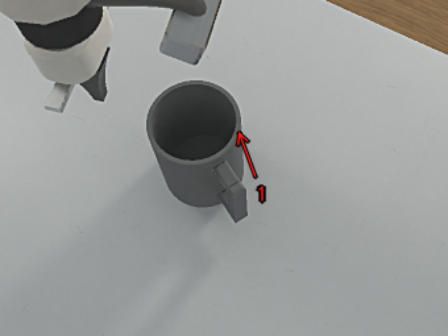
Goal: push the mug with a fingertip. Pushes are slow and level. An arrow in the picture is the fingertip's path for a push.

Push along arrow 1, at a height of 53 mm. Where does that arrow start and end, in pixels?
From (255, 176) to (239, 133)

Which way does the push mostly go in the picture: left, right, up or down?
up

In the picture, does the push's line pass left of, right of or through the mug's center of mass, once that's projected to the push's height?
Right of it

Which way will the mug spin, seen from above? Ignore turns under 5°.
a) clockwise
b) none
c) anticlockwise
c
